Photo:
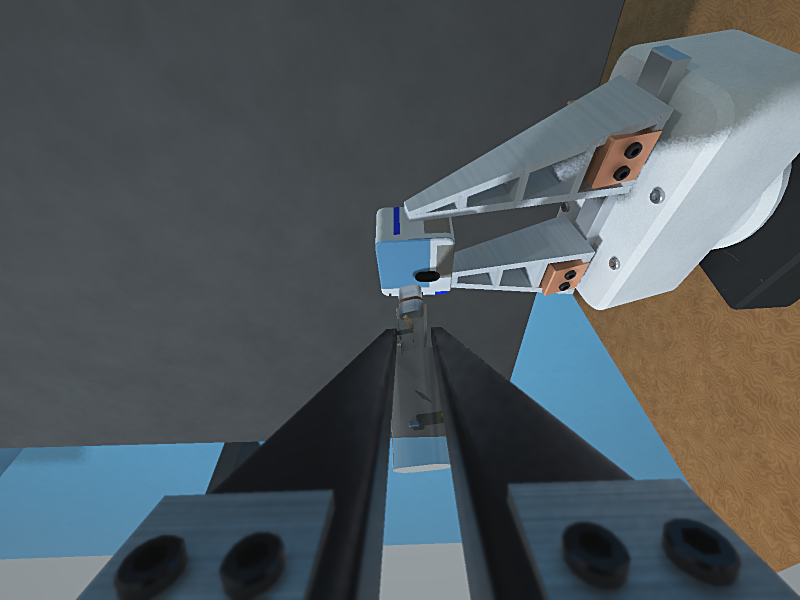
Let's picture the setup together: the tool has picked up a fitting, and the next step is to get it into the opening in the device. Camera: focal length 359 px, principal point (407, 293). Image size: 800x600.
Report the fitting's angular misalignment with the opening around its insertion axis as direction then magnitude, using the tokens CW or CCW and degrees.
CCW 17
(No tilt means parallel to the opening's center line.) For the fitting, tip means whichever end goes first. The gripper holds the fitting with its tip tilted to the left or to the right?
The tip is tilted to the left.
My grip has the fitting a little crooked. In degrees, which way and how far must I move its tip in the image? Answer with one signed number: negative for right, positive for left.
-2°
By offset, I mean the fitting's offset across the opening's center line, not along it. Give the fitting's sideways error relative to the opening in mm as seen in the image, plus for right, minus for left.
-6.5 mm
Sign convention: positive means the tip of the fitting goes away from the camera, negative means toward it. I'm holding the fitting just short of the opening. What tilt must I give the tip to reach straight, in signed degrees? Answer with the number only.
3
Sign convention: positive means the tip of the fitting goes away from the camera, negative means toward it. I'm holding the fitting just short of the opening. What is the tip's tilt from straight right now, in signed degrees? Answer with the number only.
-3
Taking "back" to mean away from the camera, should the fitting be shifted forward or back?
back
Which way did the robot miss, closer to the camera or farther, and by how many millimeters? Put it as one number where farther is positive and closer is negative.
-1.1 mm
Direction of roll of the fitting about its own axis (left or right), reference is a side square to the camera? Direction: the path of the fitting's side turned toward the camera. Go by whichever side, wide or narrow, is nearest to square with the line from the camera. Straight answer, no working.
left
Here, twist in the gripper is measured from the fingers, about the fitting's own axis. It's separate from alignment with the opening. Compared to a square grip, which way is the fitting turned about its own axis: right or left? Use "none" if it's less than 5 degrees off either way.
left
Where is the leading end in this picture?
(409, 289)
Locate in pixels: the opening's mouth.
(427, 276)
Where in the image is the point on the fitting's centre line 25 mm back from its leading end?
(414, 355)
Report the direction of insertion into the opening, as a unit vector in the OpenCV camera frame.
[-0.02, -0.80, 0.60]
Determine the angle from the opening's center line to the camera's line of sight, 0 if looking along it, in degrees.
50
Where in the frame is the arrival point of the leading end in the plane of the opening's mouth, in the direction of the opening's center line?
(409, 275)
